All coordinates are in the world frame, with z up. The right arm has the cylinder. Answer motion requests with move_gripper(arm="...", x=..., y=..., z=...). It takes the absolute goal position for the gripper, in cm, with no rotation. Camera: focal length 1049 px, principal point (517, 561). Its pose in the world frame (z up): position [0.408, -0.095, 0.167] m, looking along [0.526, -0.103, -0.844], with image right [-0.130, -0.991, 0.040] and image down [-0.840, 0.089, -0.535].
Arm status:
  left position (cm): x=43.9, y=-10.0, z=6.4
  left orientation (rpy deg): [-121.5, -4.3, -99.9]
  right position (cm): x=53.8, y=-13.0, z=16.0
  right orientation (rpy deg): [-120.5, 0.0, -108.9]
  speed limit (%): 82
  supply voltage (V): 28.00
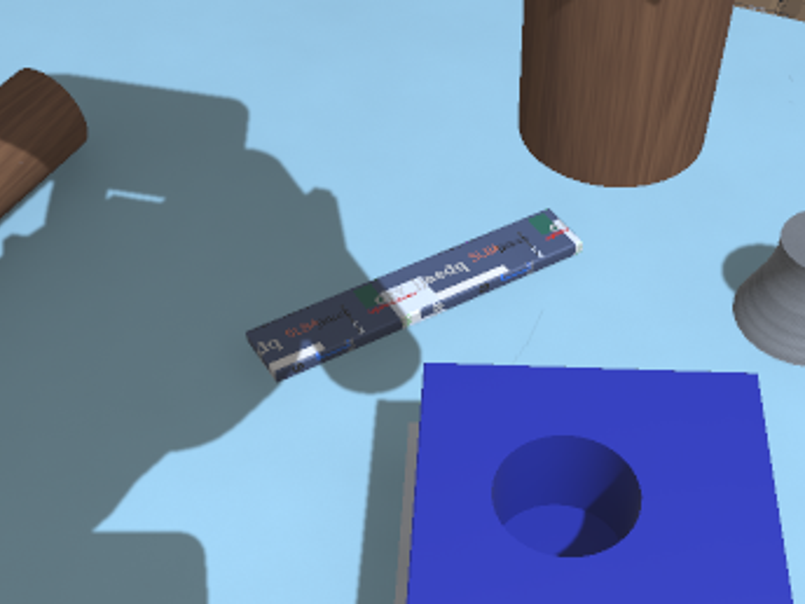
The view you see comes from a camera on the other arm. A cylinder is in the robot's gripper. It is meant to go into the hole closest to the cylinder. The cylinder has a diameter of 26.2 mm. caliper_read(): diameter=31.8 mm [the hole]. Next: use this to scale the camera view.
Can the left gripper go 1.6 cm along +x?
move_gripper(arm="left", x=45.5, y=-10.0, z=6.4)
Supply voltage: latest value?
28.00 V
